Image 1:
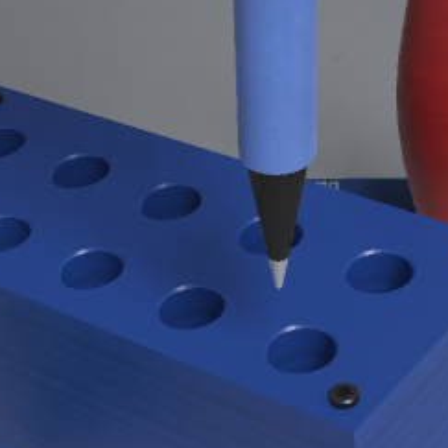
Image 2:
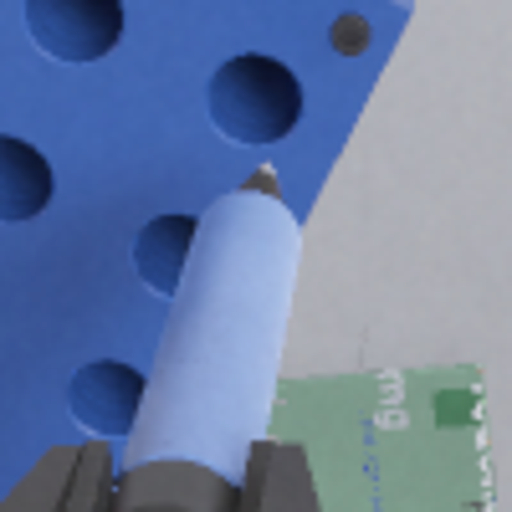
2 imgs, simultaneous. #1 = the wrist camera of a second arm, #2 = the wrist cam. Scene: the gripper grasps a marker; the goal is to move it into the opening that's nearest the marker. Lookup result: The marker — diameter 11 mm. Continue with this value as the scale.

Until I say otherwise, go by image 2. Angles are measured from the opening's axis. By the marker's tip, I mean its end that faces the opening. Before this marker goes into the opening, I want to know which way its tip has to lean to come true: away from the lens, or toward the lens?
Toward the lens
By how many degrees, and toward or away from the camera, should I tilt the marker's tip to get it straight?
5 degrees, toward the camera.
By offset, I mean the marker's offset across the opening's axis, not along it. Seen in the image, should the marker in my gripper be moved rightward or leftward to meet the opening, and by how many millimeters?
Leftward, 3.1 mm
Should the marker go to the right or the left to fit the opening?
It should go to the left.
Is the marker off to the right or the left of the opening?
It's off to the right.
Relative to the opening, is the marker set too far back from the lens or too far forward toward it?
Too far back from the lens, 1.1 mm.
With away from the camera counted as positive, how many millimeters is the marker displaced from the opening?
1.1 mm
